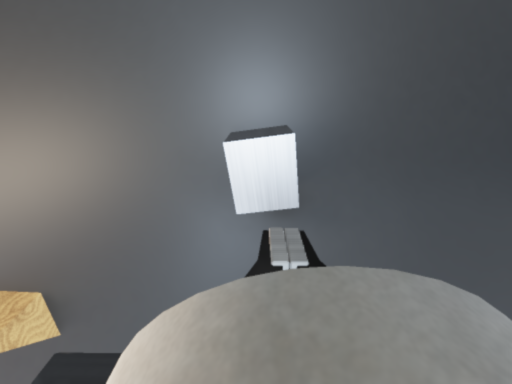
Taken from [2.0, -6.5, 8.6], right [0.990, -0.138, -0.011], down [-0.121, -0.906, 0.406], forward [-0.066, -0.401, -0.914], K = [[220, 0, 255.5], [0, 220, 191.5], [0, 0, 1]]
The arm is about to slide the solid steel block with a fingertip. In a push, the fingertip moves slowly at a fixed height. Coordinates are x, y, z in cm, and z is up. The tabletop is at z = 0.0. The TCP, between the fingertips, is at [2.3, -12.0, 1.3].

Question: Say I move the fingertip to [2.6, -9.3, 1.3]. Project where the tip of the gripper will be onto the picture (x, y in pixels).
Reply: [284, 178]

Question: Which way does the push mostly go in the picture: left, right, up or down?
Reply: up

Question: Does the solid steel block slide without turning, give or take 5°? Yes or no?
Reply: No

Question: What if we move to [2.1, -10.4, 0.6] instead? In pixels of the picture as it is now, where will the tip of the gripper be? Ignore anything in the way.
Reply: [272, 198]

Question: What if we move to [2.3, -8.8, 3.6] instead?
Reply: [280, 193]

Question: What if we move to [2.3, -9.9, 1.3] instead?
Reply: [277, 194]

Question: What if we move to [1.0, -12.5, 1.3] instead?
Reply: [253, 254]
